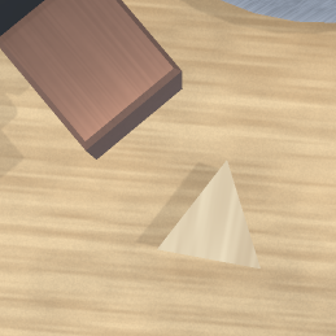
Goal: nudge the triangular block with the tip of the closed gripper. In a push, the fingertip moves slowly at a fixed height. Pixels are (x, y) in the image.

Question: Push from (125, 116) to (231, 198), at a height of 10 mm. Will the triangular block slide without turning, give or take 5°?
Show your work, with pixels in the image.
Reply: In the image, it goes mostly right.
The center of mass is at (212, 226).
The push's line passes above the center of mass.
Pushing right, above the center of mass, turns it clockwise.
Answer: No
